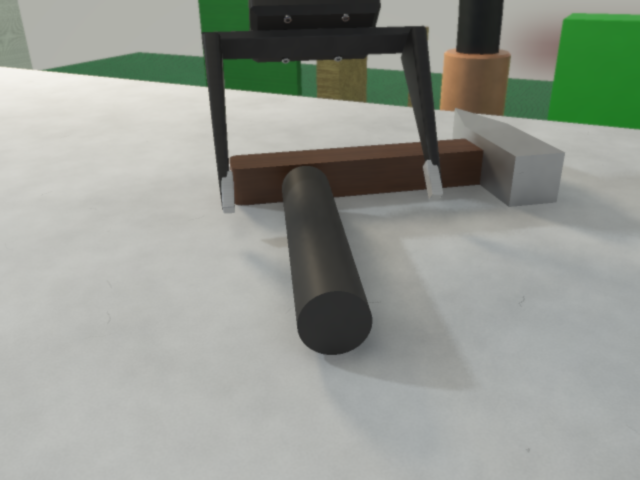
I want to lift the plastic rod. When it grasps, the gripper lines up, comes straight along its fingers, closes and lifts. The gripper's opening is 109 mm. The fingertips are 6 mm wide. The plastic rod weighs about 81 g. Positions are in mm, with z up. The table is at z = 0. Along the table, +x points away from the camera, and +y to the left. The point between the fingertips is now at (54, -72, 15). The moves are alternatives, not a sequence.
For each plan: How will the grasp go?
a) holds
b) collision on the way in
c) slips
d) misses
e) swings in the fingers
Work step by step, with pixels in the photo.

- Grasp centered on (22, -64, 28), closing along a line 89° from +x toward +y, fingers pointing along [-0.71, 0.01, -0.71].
Open fingertips: (208, 205) and (430, 203)
Their height above the table: 28 mm
Way in: clear.
The fingers overlap it by 3 mm from their tips.
They meet a corner or a slope.
That's too steep for friction to hold.
Answer: c

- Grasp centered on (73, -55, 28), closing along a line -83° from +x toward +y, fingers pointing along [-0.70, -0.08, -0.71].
Open fingertips: (207, 175) and (398, 165)
Their height above the table: 28 mm
Way in: clear.
The fingers overlap it by 3 mm from their tips.
They meet a corner or a slope.
That's too steep for friction to hold.
Answer: c

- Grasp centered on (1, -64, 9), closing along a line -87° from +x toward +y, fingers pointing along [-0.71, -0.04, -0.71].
Open fingertips: (203, 262) and (433, 253)
Their height above the table: 9 mm
Way in: clear.
The fingers overlap it by 30 mm from their tips.
Width at the pads: 28 mm
Once gripped, the pads press on it head-on.
Weight: about 81 g
Center of mass: (316, 240)
The pads can hold that.
Answer: a

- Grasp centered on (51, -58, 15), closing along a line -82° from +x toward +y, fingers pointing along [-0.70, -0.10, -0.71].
Open fingertips: (208, 212) and (406, 199)
Their height above the table: 15 mm
Way in: clear.
The fingers overlap it by 21 mm from their tips.
Width at the pads: 27 mm
Once gripped, the pads press on it head-on.
Weight: about 81 g
Center of mass: (316, 240)
The pads can hold that.
Answer: a

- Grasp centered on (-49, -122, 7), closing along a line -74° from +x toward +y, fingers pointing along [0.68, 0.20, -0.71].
Open fingertips: (336, 344) and (584, 298)
Their height above the table: 7 mm
Way in: a finger hits the plastic rod at (332, 333).
Answer: b

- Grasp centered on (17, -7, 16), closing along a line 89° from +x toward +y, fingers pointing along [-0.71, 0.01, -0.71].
Open fingertips: (94, 232) and (315, 231)
Their height above the table: 16 mm
Way in: a finger hits the plastic rod at (317, 196).
Answer: b
